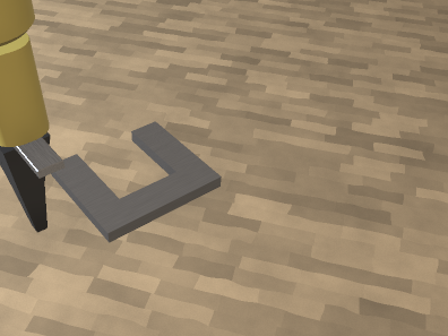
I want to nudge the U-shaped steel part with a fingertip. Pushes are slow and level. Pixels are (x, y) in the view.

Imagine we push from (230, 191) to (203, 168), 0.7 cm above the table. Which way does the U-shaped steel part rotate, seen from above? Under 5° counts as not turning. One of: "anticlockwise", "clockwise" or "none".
anticlockwise
